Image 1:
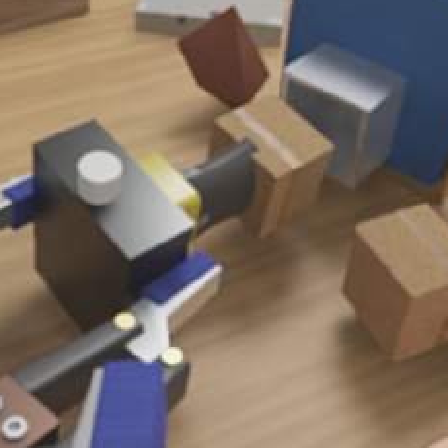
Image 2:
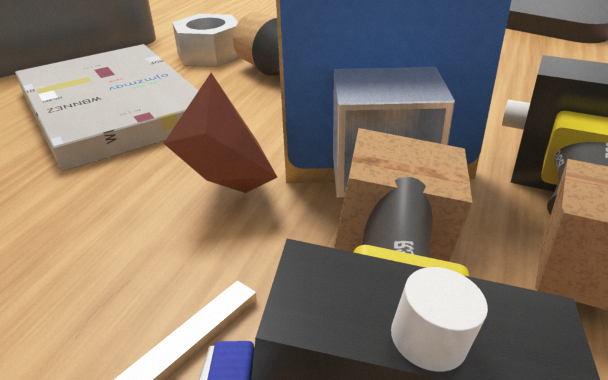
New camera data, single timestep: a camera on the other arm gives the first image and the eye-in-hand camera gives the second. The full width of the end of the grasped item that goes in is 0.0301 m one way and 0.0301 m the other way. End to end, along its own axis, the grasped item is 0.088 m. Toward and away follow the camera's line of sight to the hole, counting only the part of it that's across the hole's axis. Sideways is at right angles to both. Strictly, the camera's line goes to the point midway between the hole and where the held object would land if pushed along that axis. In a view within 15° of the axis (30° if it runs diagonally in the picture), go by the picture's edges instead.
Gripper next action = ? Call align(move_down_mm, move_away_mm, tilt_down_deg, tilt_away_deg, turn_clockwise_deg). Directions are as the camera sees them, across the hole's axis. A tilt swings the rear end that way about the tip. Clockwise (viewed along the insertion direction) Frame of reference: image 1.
align(-0.2, -0.1, 9, -6, -8)
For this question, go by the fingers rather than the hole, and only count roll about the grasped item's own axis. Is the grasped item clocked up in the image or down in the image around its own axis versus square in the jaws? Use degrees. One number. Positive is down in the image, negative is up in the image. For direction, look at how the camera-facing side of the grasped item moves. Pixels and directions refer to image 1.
+8
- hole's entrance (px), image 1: [318, 130]
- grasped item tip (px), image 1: [294, 149]
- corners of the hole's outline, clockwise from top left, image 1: [288, 78], [362, 113], [347, 182], [278, 145]
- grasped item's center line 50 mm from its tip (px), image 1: [181, 209]
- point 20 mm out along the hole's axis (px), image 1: [286, 156]
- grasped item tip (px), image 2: [399, 178]
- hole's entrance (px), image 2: [392, 152]
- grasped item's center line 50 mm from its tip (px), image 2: [392, 303]
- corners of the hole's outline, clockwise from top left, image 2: [345, 110], [446, 108], [434, 190], [343, 192]
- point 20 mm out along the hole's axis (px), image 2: [401, 188]
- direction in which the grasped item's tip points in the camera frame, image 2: [0.17, -0.57, 0.80]
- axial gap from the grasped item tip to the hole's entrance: 14.8 mm
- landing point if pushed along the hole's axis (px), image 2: [392, 153]
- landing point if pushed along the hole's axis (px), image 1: [318, 131]
